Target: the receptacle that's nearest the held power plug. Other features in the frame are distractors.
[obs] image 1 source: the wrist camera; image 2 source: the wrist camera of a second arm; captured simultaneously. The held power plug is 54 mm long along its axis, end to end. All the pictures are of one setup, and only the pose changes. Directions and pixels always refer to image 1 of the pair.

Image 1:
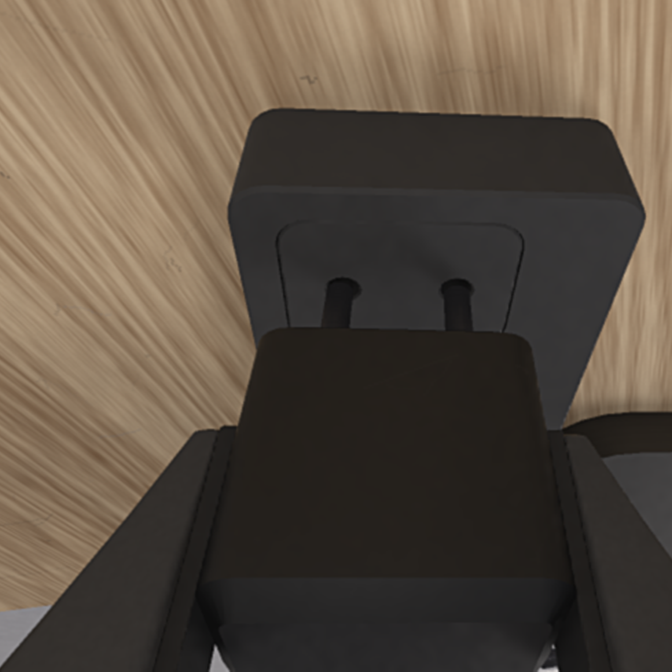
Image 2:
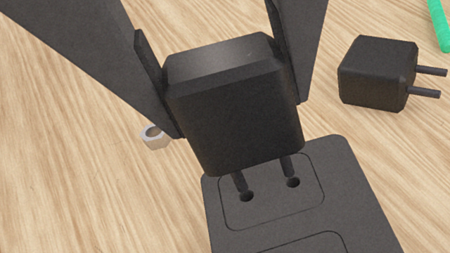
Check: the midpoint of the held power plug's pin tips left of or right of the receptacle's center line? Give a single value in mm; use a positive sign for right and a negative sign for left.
0

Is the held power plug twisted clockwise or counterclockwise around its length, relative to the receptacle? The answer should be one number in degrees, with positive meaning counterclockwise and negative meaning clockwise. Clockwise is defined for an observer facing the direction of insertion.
0.3

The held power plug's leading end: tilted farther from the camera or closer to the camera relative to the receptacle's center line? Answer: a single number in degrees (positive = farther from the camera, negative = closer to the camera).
5.6

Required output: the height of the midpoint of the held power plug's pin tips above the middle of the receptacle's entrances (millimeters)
2 mm

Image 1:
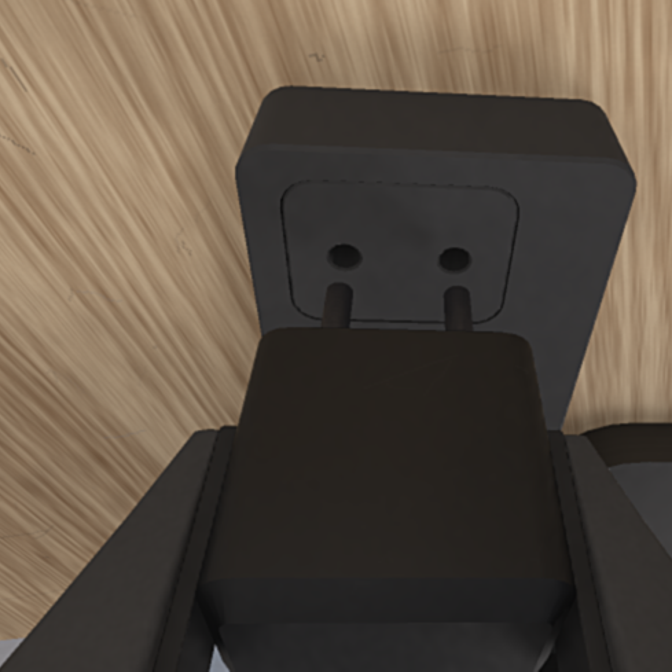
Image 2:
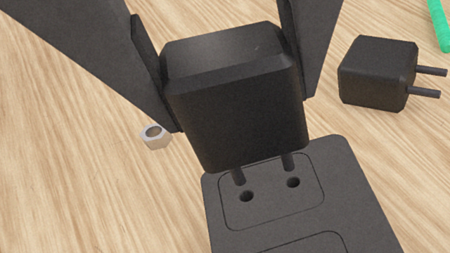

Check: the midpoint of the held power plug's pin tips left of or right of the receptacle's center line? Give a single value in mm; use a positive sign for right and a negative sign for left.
0

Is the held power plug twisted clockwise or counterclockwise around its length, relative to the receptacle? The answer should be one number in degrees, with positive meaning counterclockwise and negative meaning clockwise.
0.0

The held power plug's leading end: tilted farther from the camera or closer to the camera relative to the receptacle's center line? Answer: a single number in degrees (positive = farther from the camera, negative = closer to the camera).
0.0

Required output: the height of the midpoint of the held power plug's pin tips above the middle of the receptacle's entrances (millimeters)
8 mm

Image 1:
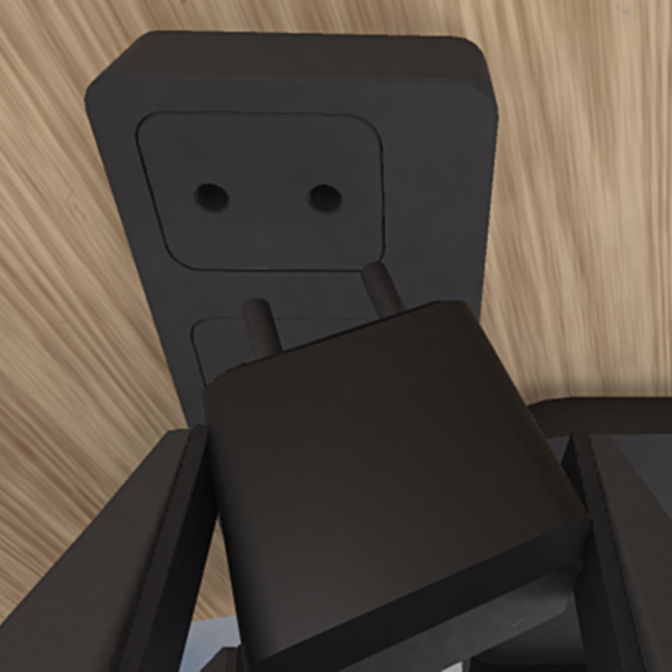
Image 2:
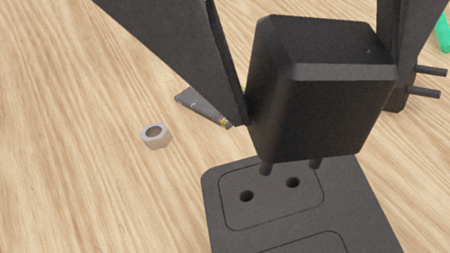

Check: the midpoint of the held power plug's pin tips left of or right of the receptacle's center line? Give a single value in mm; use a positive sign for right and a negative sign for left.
11

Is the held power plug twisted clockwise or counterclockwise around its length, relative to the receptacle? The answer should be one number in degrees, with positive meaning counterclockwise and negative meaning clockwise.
5.4

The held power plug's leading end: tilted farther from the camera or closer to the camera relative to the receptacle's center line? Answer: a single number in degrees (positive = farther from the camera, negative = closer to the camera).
-1.0

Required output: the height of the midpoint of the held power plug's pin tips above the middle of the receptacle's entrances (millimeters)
15 mm
